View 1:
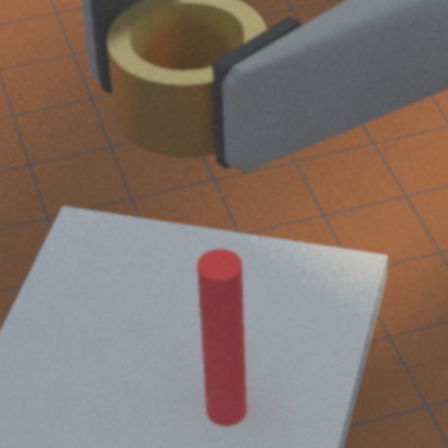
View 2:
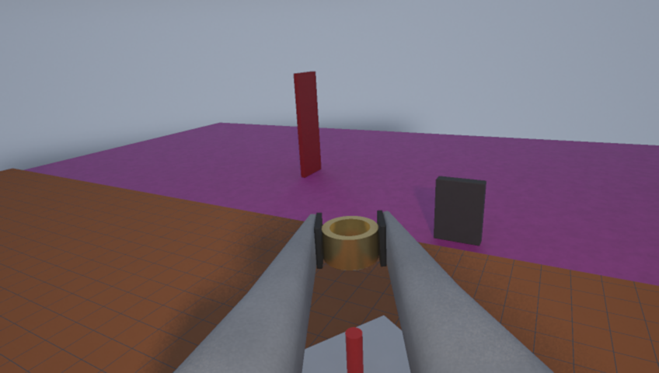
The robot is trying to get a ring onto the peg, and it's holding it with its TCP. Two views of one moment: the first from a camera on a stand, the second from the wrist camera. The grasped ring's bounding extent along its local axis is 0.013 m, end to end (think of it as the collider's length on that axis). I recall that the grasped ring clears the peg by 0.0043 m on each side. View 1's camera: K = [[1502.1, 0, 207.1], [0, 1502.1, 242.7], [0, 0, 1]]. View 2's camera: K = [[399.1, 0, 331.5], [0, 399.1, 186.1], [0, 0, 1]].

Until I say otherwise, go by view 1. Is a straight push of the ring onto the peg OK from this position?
Yes. It's lined up and straight, so guide it straight on.
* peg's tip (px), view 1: (219, 264)
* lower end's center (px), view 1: (191, 110)
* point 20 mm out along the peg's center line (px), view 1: (214, 169)
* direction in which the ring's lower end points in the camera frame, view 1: [0.04, 0.73, 0.69]
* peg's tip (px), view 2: (353, 332)
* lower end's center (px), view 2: (351, 256)
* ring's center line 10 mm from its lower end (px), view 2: (350, 233)
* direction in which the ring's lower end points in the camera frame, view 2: [0.05, 0.94, 0.32]
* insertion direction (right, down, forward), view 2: [0.05, 0.95, 0.32]
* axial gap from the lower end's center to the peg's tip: 33.6 mm
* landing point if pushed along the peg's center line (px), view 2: (353, 326)
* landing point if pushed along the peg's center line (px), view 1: (201, 277)
